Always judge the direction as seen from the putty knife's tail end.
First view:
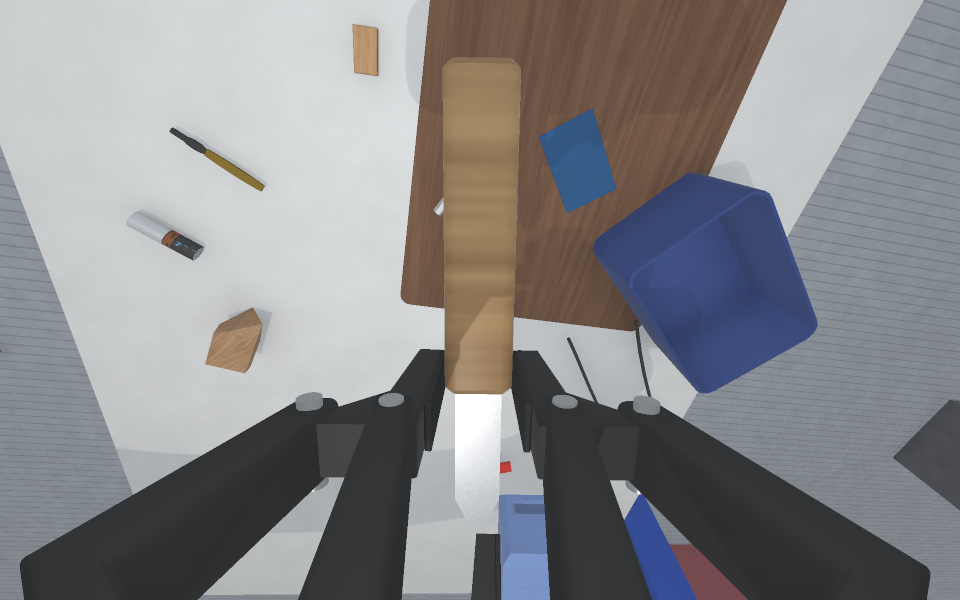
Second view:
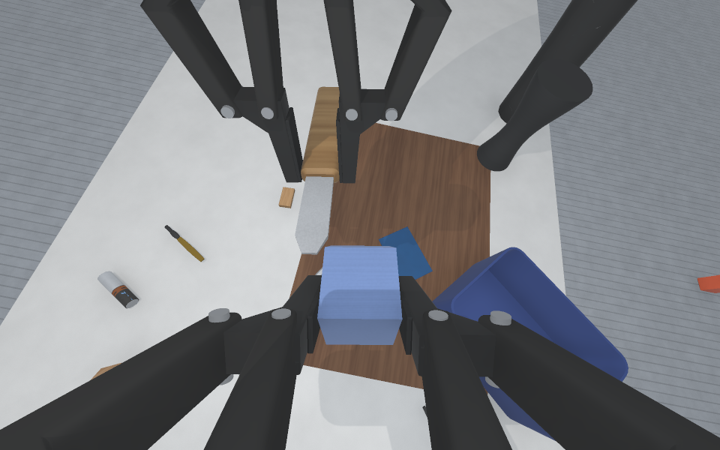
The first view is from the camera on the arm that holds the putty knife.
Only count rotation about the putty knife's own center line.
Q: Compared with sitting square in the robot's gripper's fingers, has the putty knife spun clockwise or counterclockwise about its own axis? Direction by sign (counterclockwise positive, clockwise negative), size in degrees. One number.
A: 0
